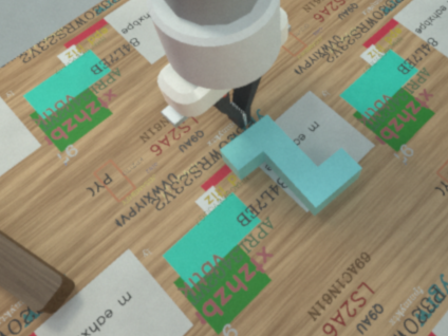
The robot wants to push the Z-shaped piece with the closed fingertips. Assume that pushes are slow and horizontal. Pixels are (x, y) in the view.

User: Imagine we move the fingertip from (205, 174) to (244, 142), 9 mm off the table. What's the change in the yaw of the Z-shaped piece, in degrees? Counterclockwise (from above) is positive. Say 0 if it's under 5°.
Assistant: -20
